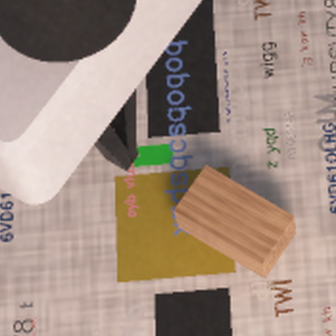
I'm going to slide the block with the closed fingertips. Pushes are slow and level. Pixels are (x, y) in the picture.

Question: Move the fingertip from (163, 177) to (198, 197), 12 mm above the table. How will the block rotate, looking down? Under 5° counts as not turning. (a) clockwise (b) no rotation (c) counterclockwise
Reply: b
